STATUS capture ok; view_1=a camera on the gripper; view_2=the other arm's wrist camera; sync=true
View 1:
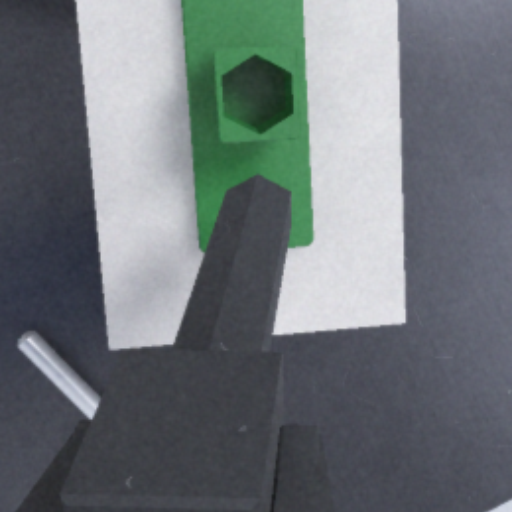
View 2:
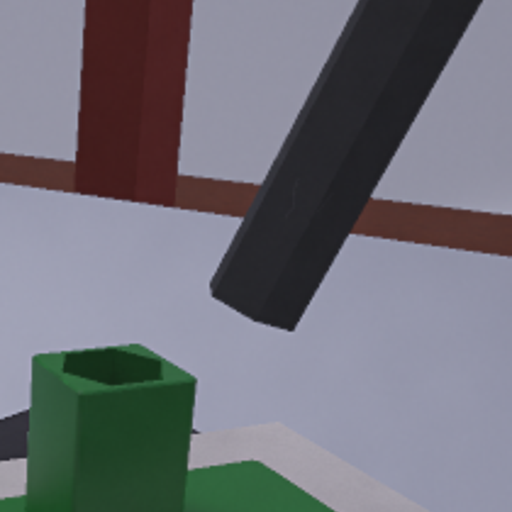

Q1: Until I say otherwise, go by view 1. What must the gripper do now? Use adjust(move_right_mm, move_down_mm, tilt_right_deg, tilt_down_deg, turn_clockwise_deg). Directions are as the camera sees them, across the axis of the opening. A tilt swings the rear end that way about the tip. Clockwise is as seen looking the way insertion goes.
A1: adjust(0.7, -27.2, 10, -18, -2)
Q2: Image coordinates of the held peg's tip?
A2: (259, 207)
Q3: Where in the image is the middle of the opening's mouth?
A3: (257, 94)
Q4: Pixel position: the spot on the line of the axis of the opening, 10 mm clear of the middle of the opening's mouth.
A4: (260, 96)
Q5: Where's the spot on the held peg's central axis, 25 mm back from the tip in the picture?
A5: (245, 260)
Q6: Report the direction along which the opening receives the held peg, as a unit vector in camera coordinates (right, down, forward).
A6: [-0.17, -0.17, 0.97]
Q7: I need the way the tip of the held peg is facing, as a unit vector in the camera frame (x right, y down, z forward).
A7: [0.01, -0.47, 0.88]
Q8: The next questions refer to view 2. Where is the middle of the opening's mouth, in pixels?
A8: (112, 366)
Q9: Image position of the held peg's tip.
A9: (250, 307)
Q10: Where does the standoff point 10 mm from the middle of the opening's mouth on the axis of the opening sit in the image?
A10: (116, 313)
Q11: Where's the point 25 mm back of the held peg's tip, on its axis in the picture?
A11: (317, 184)
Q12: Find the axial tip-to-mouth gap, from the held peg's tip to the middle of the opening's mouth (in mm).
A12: 9 mm
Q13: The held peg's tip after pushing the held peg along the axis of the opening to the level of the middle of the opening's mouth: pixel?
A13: (244, 354)
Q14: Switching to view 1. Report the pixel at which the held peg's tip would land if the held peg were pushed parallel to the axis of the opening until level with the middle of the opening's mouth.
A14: (257, 201)
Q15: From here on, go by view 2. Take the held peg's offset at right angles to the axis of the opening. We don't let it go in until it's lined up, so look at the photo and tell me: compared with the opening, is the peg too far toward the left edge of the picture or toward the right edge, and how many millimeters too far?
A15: Toward the right edge, 23 mm
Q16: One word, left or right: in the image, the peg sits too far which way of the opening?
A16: right
